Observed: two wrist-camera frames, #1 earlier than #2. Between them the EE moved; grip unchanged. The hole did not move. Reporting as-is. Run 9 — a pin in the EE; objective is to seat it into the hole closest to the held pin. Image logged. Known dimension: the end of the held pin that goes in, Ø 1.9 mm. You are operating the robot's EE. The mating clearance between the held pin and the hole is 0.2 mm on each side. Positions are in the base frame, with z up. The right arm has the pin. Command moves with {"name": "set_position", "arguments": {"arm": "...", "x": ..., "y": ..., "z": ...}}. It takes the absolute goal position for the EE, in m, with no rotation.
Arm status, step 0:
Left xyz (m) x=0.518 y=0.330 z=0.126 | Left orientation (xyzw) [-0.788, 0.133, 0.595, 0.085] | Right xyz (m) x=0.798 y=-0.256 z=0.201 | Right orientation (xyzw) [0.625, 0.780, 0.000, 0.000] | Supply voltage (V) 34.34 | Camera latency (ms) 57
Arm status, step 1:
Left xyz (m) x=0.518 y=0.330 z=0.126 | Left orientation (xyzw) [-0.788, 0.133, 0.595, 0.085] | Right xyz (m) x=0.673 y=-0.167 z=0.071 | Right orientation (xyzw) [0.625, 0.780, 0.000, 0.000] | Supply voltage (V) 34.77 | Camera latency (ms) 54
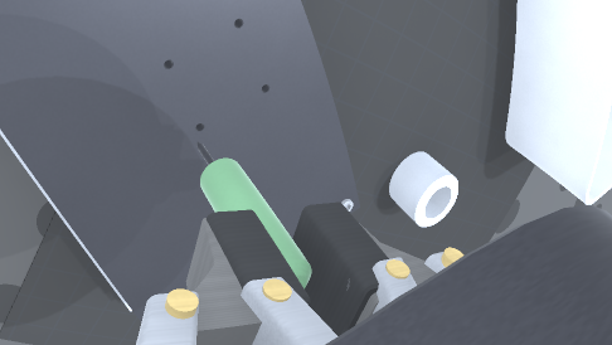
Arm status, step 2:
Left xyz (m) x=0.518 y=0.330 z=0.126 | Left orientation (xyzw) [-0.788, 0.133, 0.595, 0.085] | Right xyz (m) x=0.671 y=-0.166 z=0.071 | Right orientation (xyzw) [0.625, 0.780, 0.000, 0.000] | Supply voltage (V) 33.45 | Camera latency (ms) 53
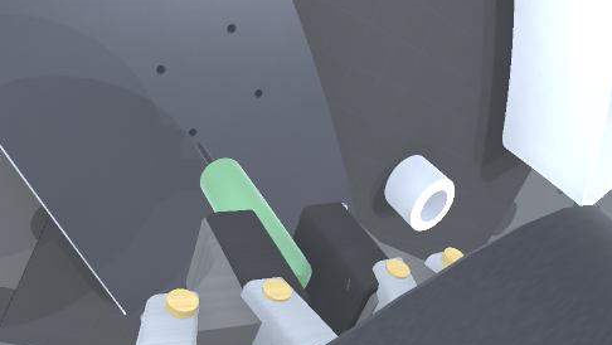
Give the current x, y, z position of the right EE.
x=0.671 y=-0.166 z=0.071

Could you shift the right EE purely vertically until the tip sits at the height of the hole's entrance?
{"name": "set_position", "arguments": {"arm": "right", "x": 0.671, "y": -0.166, "z": 0.067}}

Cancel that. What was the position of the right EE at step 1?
x=0.673 y=-0.167 z=0.071

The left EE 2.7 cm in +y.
{"name": "set_position", "arguments": {"arm": "left", "x": 0.518, "y": 0.357, "z": 0.126}}
